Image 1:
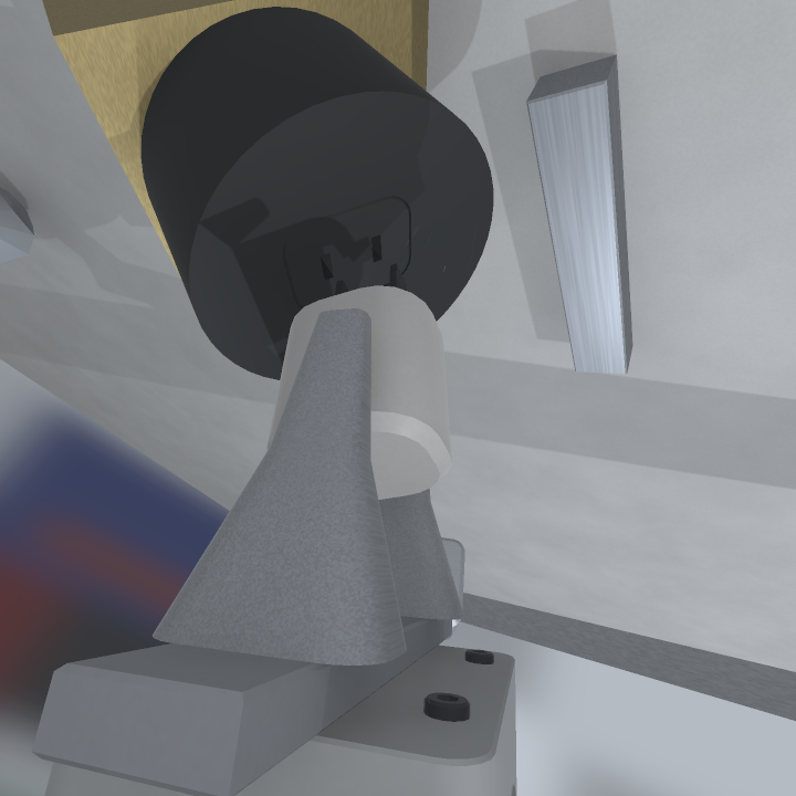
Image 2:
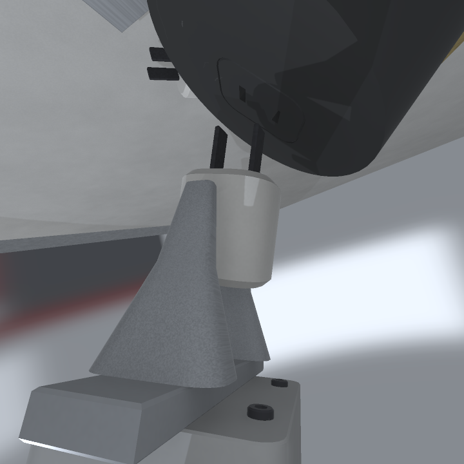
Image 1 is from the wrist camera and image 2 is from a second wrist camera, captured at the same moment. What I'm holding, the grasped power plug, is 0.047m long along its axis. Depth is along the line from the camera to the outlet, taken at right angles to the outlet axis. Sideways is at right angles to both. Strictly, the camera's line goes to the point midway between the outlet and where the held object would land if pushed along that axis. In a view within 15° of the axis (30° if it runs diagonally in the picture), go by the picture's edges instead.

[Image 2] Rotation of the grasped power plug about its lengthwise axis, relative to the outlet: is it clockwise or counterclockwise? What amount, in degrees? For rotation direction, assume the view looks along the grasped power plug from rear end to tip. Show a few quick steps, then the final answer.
Across its tip, its midline runs from (219,129) to (262,127)
Matched to the outlet, that would run from (217,126) to (263,130)
So it's rolled about 19° counterclockwise
Answer: 19 degrees counterclockwise
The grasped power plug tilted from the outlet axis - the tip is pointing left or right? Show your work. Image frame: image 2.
Tip at (240,128)
30 mm back along its center line: (227,224)
If it were straight, that would be at (182,206)
The difference has a component of 46.2 px right
At about 3.29 px/mm, that's 46.2 / 3.29 = 14.0 mm
Its rear end leans asin(14.0 / 30) = 28° that way, so its tip points left
Answer: left
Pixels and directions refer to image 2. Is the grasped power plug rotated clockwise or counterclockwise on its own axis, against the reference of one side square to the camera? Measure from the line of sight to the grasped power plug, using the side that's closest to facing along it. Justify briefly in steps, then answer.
Across its tip, its midline runs from (219,129) to (262,127)
Square to the camera, that would run from (217,125) to (262,131)
So it's rolled about 24° counterclockwise
Answer: counterclockwise
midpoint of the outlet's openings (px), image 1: (352,257)
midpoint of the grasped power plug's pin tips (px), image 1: (371,282)
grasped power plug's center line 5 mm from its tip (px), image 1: (370,297)
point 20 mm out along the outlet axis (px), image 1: (392,312)
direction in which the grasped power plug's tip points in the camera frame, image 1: [0.01, -0.81, 0.59]
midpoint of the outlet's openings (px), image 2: (258,105)
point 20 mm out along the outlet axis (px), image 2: (221,156)
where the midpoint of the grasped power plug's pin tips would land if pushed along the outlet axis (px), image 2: (258,104)
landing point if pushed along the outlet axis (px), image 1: (353,257)
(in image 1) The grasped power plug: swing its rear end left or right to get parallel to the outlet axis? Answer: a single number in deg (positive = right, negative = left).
+25
